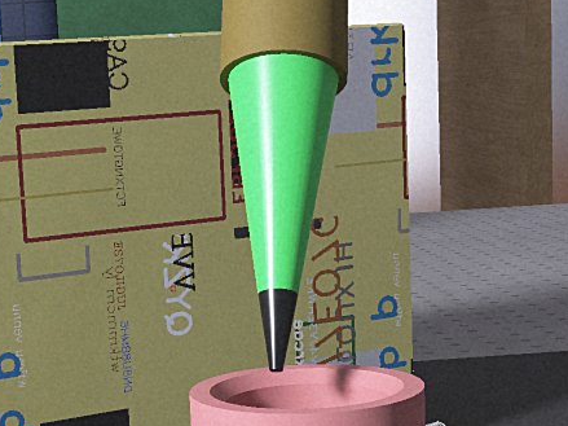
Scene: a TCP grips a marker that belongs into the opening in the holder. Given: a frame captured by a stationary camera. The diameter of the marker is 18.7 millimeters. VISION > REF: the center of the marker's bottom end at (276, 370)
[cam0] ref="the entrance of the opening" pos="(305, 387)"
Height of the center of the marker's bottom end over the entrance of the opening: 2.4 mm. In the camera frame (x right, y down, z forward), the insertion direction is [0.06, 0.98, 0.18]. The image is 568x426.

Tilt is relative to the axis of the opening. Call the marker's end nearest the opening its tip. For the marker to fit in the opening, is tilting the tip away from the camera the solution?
Yes

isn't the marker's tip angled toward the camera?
yes

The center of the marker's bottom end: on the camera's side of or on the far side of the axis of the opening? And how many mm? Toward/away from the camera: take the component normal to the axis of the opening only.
0.4 mm to the far side

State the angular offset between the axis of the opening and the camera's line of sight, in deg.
78

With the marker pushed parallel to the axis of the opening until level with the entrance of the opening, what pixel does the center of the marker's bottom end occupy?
(276, 387)

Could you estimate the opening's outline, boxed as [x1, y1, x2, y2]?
[223, 370, 389, 405]

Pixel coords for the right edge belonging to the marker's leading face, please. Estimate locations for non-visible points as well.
(283, 370)

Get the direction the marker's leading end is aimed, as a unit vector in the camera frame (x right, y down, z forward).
[-0.06, 0.96, -0.29]

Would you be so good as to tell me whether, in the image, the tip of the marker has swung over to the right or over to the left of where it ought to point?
It has swung 3° over to the left.

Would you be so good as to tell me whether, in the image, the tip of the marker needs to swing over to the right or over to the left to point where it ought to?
It needs to swing 3° over to the right.

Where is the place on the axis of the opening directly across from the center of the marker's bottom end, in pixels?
(305, 370)

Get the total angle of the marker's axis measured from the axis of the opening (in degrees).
28
